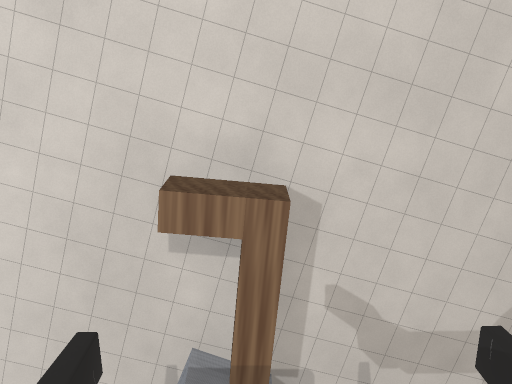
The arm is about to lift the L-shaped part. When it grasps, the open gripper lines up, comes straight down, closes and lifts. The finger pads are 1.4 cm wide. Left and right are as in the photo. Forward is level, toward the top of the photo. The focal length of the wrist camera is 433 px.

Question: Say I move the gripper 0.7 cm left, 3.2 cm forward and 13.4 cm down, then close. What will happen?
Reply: The fingers miss it, and close on air.
